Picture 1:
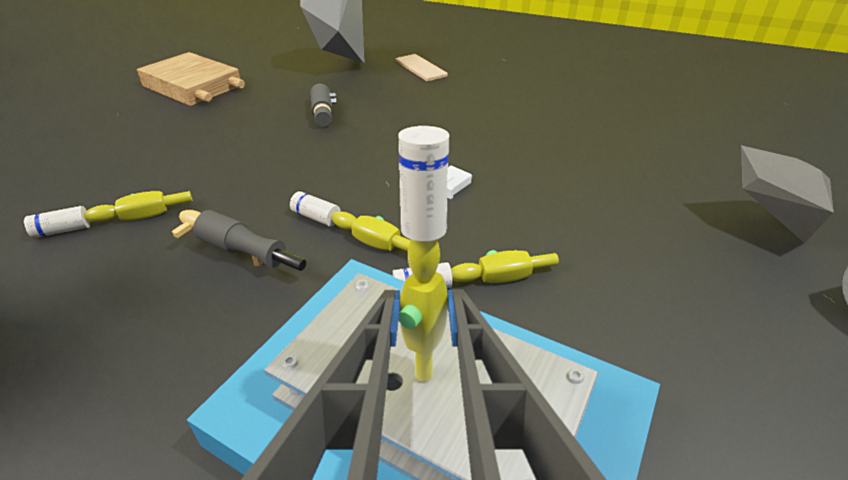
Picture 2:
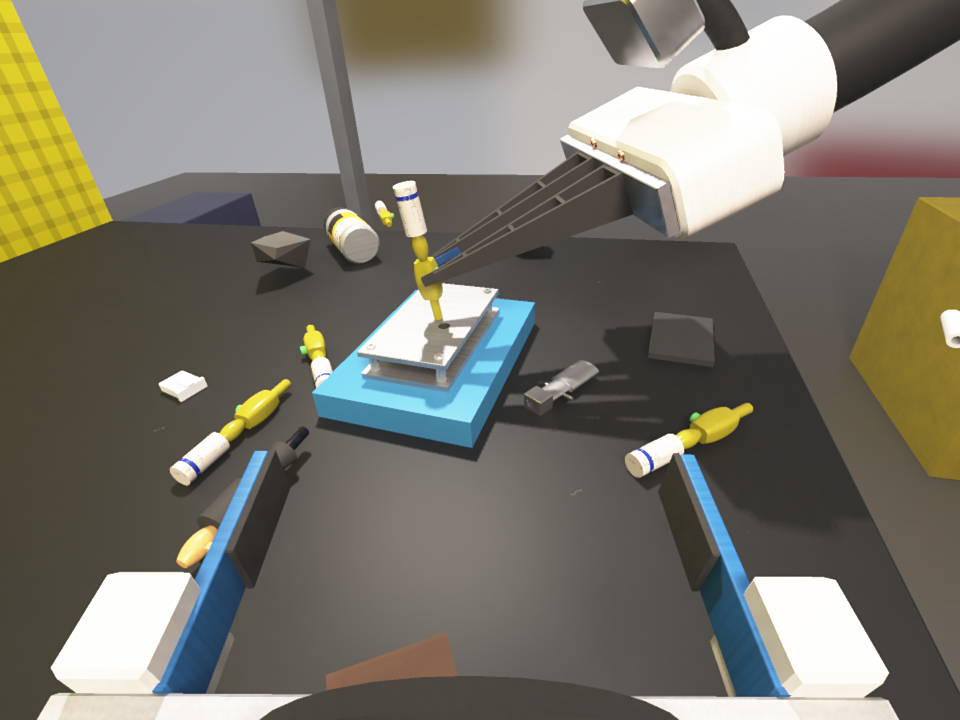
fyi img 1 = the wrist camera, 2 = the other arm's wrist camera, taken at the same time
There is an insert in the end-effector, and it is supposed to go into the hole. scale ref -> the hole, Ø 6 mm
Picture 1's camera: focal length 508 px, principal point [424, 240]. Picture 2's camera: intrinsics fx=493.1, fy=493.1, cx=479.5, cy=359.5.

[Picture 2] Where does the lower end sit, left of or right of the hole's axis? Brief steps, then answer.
Lower end at [438, 317], hole at [444, 325]
Gap along the axis ≈ 0.5 mm
Pushed straight in, it lands at [438, 318]
Its miss has a component of 4.6 px left
Scale that way ≈ 1.8 px/mm
Offset = 4.6 / 1.8 = 2.6 mm
Answer: Left
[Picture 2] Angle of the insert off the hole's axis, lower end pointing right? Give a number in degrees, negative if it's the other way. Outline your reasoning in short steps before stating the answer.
Lower end at [438, 317]
50 mm back along its center line: [416, 233]
If it were straight, that would be at [429, 230]
The difference has a component of 12.8 px left
At about 1.98 px/mm, that's 12.8 / 1.98 = 6.5 mm
Its upper end leans asin(6.5 / 50) = 7° that way, so its lower end points right
Answer: 7
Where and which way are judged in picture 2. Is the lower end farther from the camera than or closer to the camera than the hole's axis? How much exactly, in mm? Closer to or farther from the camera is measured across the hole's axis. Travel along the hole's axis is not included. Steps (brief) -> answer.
Picture 2: lower end at [438, 317], hole at [444, 325]
Picture 1: lower end at [423, 375], hole at [392, 381]
Let g be the gap along the axis, d the offset away from picture 2's camera, and s the offset to the right in picture 2
s ≈ -2.5 mm
In picture 2 it looks 4.8 mm out along the axis: 0.87 g + 0.48 d = 4.8
In picture 1 it looks 9.4 mm across the axis (right is positive): 0.98 d - 0.18 s = 9.4
Solving: g = 0.5 mm, d = 9.1 mm
Answer: Farther, 9.1 mm
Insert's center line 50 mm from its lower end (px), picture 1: [423, 229]
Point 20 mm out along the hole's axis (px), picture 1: [389, 337]
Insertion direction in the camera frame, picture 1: [0.00, 0.77, 0.63]
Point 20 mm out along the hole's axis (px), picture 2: [440, 292]
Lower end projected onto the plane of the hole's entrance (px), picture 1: [423, 376]
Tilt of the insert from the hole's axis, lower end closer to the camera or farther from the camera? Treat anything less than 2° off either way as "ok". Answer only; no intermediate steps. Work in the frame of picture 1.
Closer
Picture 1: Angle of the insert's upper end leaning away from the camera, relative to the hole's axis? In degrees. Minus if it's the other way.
7
